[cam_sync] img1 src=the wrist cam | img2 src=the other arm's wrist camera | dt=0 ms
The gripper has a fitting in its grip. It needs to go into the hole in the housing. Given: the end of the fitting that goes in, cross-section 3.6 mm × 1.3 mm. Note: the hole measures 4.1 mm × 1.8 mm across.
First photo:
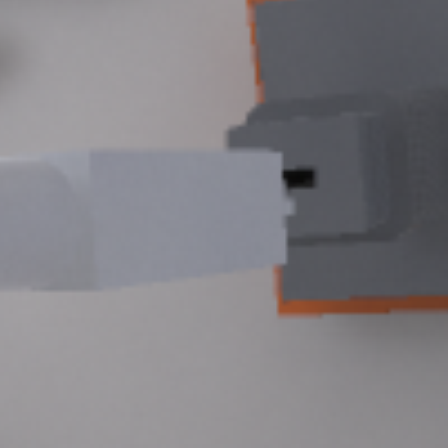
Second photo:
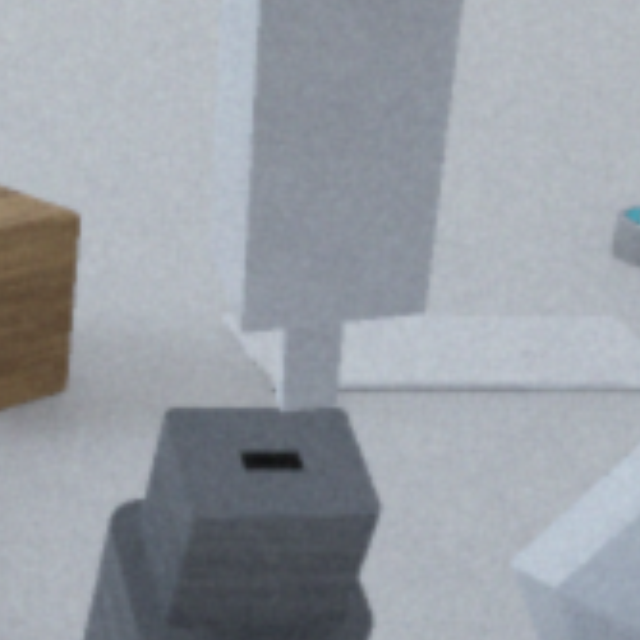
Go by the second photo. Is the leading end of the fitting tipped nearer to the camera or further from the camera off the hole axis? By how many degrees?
1 degree nearer

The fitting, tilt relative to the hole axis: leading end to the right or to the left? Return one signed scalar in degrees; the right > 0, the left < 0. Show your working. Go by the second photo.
Leading end at [305, 403]
20 mm back along its center line: [327, 126]
If it were straight, that would be at [383, 139]
The difference has a component of 57.0 px to the left
At about 17.59 px/mm, that's 57.0 / 17.59 = 3.2 mm
Its rear end leans asin(3.2 / 20) = 9° that way, so its leading end points to the right
Final answer: 9

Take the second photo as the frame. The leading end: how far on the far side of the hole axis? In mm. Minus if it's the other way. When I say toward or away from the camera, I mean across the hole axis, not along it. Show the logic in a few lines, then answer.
The second photo: leading end at [305, 403], hole at [271, 460]
The first photo: leading end at [276, 207], hole at [295, 179]
Let g be the gap along the axis, d the offset away from the second photo's camera, and s the offset to the right in the second photo
s ≈ 1.1 mm
In the second photo it looks 4.0 mm out along the axis: 0.76 g + 0.65 d = 4.0
In the first photo it looks 2.0 mm across the axis (down is positive): -0.83 d + 0.56 s = 2.0
Solving: g = 6.7 mm, d = -1.7 mm
Final answer: -1.7
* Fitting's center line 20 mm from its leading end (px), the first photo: [154, 215]
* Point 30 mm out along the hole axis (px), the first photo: [166, 212]
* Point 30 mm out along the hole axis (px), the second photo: [383, 70]
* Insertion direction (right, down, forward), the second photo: [-0.13, 0.66, 0.73]
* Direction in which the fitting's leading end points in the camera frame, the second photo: [0.02, 0.71, 0.70]
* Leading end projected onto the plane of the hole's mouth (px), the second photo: [283, 480]
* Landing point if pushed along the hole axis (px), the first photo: [300, 200]

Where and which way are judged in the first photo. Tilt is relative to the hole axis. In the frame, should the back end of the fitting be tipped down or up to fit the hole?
down

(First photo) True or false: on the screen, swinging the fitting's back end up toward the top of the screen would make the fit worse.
True
